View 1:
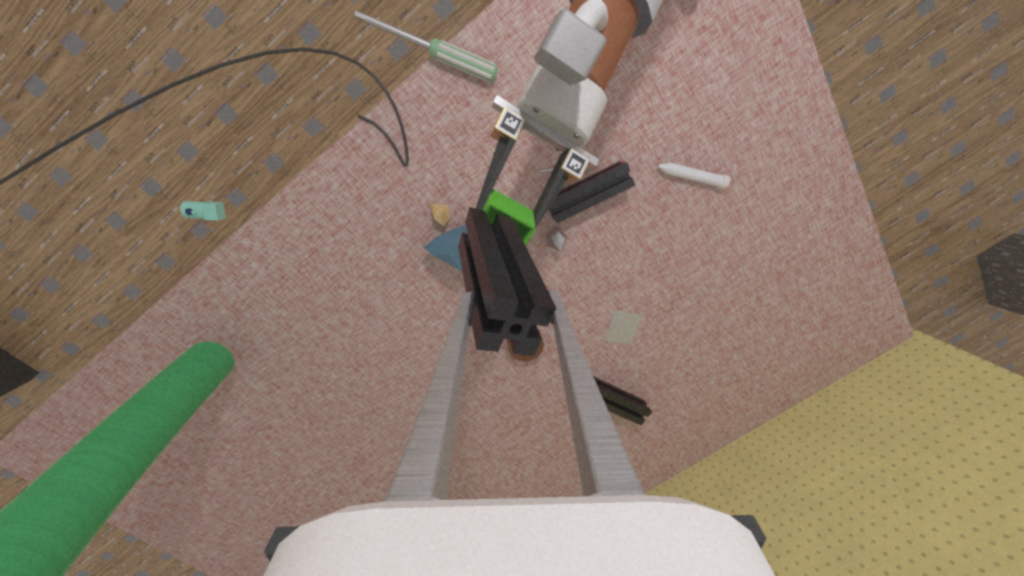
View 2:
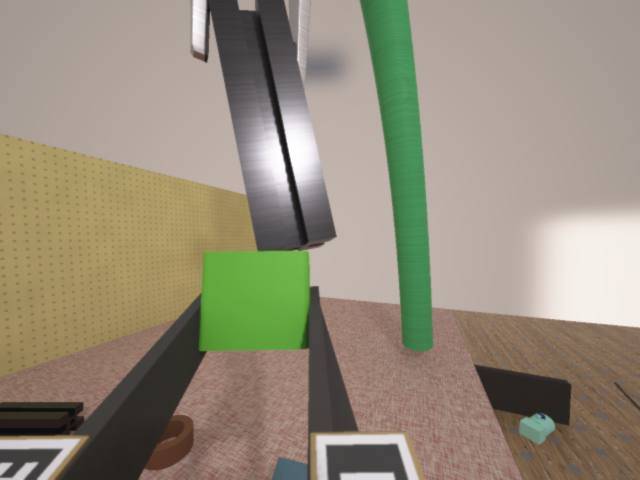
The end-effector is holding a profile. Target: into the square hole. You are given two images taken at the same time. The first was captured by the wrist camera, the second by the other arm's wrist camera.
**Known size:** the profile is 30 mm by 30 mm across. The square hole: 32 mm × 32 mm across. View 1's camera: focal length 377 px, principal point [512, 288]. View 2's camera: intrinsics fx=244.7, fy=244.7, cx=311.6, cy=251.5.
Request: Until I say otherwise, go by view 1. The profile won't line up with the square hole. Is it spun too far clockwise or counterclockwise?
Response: It's spun 11° too far counterclockwise.

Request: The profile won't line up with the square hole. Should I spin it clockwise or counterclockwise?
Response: Spin it 11° clockwise.

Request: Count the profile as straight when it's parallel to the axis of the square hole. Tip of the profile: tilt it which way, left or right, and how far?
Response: 12° to the right

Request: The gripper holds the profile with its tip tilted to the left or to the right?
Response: The tip is tilted to the left.

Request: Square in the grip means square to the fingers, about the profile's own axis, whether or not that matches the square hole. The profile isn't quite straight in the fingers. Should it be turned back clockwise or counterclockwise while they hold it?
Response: It should be turned back counterclockwise, 20 degrees.

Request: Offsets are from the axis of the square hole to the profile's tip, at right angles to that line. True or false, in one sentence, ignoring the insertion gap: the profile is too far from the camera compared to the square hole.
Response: False, it is not too far from the camera.

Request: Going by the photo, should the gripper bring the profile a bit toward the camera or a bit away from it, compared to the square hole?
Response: A bit away from the camera, 4.5 mm.

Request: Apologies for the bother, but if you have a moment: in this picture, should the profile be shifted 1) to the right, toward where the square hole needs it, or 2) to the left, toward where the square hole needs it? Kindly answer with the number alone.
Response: 1
